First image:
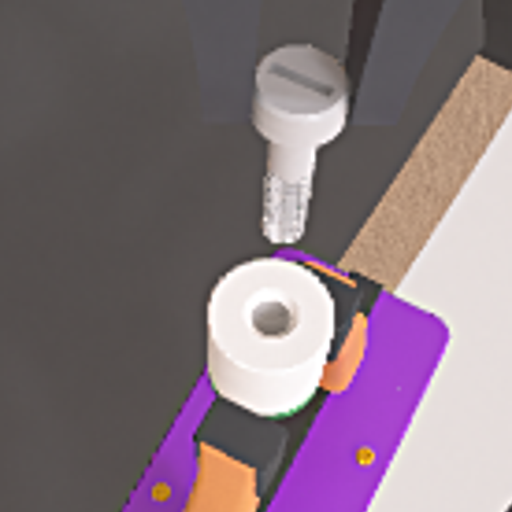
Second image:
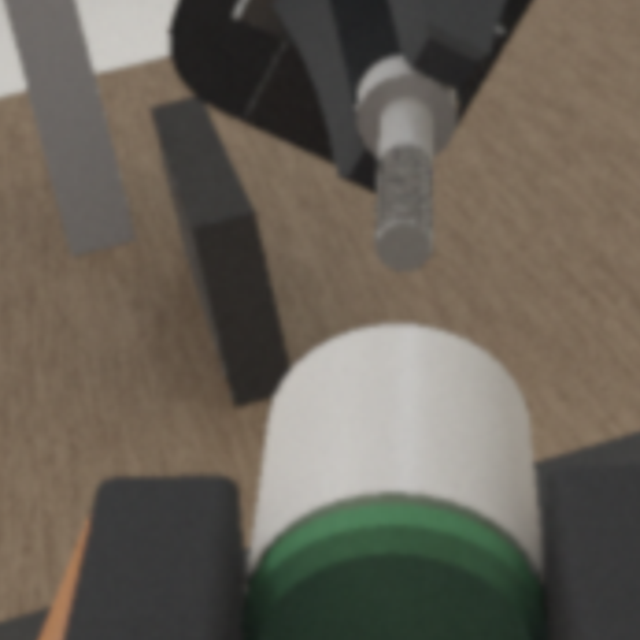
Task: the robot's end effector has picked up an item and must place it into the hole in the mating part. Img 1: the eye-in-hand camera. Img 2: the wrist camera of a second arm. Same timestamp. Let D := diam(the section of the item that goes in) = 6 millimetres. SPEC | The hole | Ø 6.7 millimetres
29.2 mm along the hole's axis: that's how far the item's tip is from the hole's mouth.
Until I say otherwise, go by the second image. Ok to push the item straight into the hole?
Yes. It's lined up and straight, so guide it straight in.
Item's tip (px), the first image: [282, 226]
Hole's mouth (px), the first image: [271, 313]
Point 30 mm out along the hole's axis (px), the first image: [283, 223]
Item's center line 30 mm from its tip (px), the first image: [299, 97]
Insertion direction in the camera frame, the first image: [0.00, 0.42, 0.91]
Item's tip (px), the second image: [403, 247]
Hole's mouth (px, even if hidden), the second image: [399, 432]
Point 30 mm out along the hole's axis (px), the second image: [403, 243]
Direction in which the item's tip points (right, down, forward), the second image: [-0.02, 0.44, -0.90]
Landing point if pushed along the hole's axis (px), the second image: [399, 432]
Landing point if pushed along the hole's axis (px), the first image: [271, 313]
